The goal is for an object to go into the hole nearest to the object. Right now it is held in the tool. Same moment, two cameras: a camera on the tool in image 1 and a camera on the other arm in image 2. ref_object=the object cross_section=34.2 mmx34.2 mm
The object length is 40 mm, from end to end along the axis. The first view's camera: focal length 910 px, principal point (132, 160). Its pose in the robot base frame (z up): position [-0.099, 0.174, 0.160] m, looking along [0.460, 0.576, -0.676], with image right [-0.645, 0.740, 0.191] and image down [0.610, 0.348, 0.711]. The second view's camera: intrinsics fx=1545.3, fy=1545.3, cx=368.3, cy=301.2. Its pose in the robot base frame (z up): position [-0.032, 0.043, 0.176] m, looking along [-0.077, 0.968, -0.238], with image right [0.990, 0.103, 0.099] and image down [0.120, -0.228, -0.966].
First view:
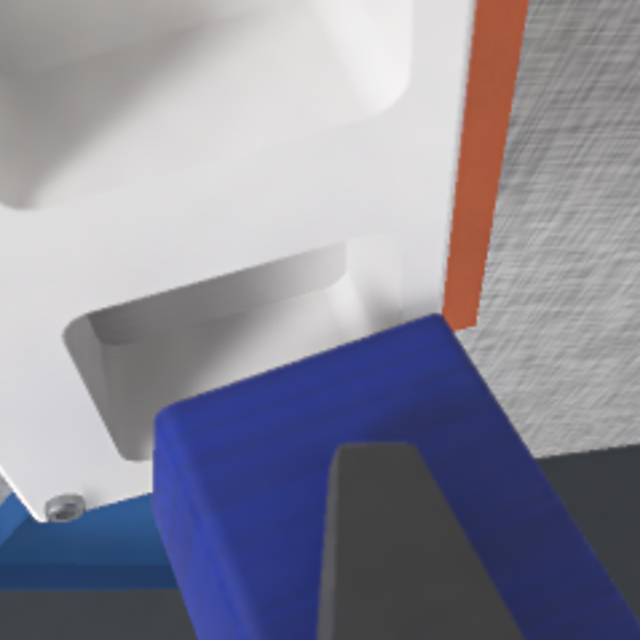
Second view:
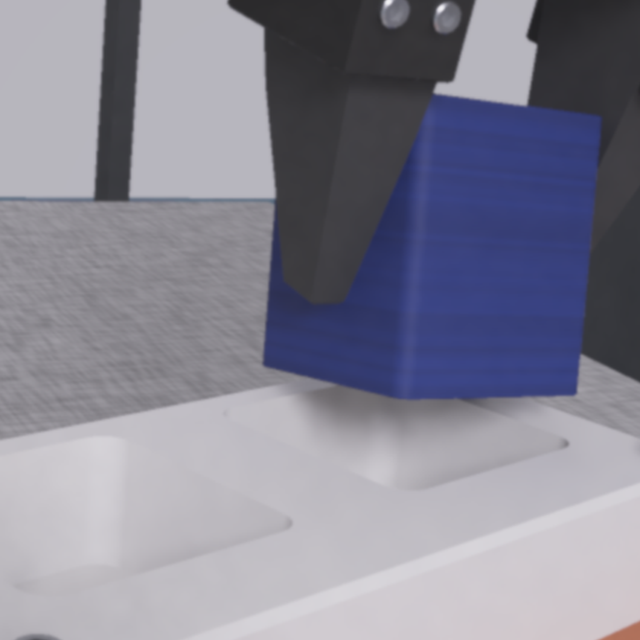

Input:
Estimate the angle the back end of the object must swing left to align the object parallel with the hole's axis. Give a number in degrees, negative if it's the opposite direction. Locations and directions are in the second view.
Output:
-1.6
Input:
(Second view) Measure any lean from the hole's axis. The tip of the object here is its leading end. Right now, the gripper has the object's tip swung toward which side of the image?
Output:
Right
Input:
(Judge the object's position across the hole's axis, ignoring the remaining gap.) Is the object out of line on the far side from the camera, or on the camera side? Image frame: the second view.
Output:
On the far side from the camera, 6.8 mm.
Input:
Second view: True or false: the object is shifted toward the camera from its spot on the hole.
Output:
False
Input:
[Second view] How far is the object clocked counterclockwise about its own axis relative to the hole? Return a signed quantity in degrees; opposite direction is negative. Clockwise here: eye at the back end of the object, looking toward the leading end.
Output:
-9.6
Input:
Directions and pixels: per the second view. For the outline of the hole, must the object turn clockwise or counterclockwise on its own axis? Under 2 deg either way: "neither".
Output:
Counterclockwise
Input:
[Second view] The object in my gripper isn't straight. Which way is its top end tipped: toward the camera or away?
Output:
Away from the camera.
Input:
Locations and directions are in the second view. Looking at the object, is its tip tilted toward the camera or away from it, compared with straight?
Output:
toward
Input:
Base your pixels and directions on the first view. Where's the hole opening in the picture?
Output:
(246, 361)
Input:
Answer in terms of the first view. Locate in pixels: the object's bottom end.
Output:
(285, 420)
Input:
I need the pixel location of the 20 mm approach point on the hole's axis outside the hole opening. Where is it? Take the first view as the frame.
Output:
(299, 527)
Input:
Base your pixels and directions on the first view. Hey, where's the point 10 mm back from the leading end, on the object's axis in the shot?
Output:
(323, 500)
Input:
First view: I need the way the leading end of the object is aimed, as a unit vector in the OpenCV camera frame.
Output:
[-0.34, -0.74, 0.58]
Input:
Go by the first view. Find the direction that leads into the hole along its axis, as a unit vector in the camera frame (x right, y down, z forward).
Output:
[-0.19, -0.71, 0.68]
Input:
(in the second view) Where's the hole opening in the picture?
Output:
(397, 427)
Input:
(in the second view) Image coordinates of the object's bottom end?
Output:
(417, 380)
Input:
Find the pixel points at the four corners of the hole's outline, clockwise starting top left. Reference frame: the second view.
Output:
(211, 411), (390, 374), (580, 443), (406, 495)
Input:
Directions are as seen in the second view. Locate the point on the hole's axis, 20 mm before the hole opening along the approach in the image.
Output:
(411, 292)
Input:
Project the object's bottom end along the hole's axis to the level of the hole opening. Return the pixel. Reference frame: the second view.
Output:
(413, 415)
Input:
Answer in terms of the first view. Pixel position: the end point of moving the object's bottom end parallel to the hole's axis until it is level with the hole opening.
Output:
(272, 381)
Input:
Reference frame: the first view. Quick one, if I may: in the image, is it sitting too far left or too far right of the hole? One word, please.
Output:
right
